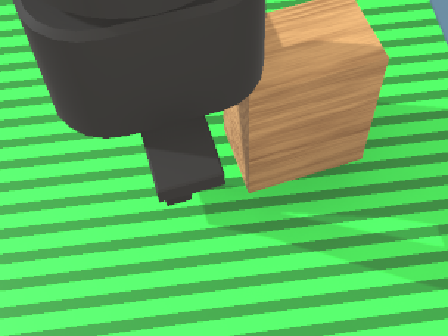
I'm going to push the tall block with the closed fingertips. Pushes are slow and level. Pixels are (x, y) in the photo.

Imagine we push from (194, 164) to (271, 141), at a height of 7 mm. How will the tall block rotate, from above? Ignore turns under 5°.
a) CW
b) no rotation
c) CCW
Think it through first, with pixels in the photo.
In the photo, it goes mostly right.
The center of mass is at (296, 97). Projected to the push's height, it's at (292, 134).
The push's line passes through the center of mass.
Pushing right, through the center of mass, slides it with almost no turn.
Answer: b
